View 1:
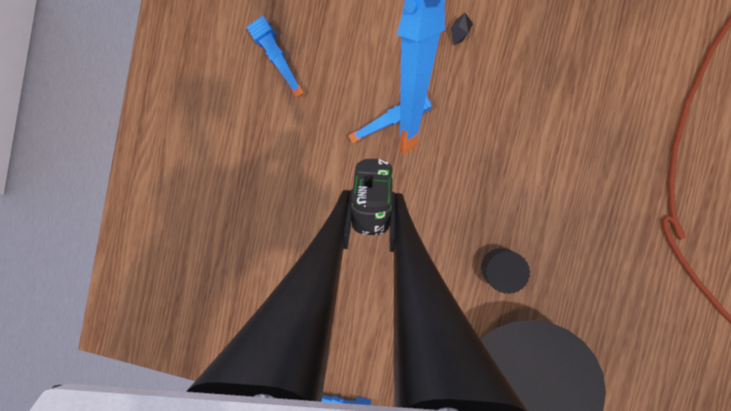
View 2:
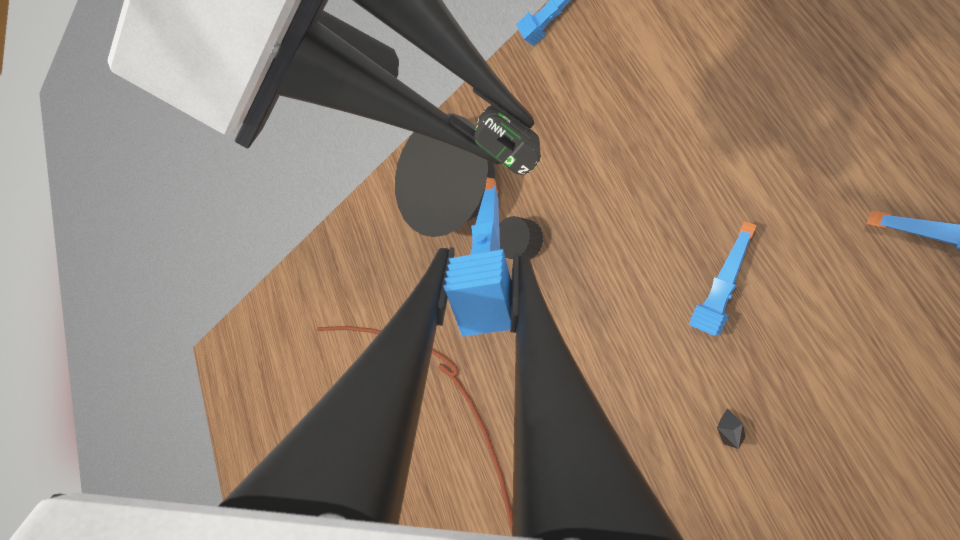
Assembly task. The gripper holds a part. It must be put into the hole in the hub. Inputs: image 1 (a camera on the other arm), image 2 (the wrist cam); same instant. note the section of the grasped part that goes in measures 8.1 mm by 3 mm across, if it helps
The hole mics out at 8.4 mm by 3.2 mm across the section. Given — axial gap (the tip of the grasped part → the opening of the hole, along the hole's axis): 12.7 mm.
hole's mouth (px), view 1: [368, 180]
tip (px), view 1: [407, 149]
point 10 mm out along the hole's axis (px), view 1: [369, 158]
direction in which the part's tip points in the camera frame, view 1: [-0.03, 0.74, 0.68]
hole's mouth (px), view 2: [507, 142]
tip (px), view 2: [492, 185]
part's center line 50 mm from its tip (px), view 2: [485, 257]
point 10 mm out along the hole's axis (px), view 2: [507, 152]
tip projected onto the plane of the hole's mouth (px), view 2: [494, 171]
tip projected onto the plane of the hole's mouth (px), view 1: [403, 176]
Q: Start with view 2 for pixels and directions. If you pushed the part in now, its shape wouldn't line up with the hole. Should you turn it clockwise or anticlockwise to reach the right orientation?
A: Turn it anticlockwise.
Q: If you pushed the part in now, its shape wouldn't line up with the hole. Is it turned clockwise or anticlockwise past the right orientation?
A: It's turned clockwise past it.
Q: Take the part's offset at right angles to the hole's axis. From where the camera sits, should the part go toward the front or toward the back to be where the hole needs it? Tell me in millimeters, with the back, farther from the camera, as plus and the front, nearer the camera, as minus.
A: -13.1 mm
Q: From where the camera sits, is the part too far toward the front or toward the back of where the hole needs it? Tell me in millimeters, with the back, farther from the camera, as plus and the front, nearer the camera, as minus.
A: +13.1 mm
